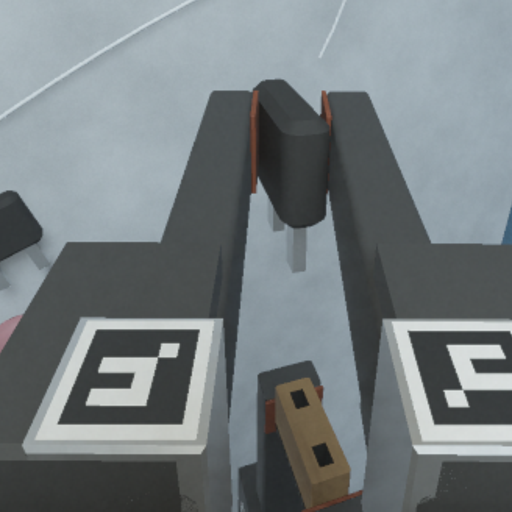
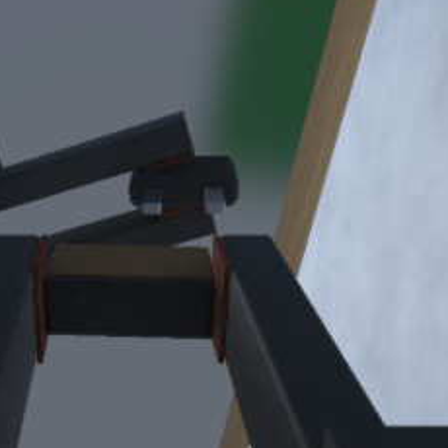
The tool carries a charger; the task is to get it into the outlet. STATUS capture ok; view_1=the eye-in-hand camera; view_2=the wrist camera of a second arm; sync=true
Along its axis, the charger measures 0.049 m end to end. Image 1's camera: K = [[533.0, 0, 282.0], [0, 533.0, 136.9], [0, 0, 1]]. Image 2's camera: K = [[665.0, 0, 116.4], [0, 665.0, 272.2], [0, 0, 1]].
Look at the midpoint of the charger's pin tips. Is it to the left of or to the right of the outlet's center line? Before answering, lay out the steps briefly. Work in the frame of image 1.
Tip at (285, 245), outlet at (310, 425)
Gap along the axis ≈ 66.0 mm
Pushed straight in, it lands at (283, 393)
Its miss has a component of 28.0 px to the left
Scale that way ≈ 2.82 px/mm
Offset = 28.0 / 2.82 = 9.9 mm
=> Left
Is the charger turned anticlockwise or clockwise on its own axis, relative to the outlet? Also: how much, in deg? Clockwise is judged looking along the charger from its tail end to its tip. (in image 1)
Clockwise, 3°
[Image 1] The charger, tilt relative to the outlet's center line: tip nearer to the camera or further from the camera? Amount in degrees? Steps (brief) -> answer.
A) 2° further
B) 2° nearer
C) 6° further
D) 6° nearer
If it were straight, the charger would be seen about 53° from end-on
It's seen about 55° from end-on
Its tail end leans 55 - 53 = 2° further from the camera, so its tip points nearer to the camera
=> B
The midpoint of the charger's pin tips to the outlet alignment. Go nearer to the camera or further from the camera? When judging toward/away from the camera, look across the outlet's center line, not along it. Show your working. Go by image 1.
Image 1: tip at (285, 245), outlet at (310, 425)
Image 2: tip at (183, 208), outlet at (132, 270)
Let g be the gap along the axis, d the offset away from image 1's camera, and s the offset to the right in image 1
s ≈ -9.9 mm
In image 1 it looks 48.7 mm out along the axis: 0.59 g + 0.8 d + 0.03 s = 48.7
In image 2 it looks 15.3 mm across the axis (right is positive): 0.9 d - 0.44 s = 15.3
Solving: g = 66.6 mm, d = 12.2 mm
=> Nearer
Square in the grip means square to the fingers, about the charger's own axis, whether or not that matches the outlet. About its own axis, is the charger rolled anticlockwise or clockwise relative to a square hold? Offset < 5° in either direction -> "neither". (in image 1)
Anticlockwise
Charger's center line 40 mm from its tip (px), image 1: (287, 127)
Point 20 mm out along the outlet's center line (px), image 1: (312, 384)
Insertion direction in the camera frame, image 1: [-0.01, 0.90, 0.43]
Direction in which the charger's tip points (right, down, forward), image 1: [-0.01, 0.92, 0.39]
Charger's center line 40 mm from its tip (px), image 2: (183, 176)
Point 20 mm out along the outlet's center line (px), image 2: (135, 242)
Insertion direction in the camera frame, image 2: [-0.06, 0.40, -0.92]
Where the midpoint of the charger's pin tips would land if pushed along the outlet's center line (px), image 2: (191, 289)
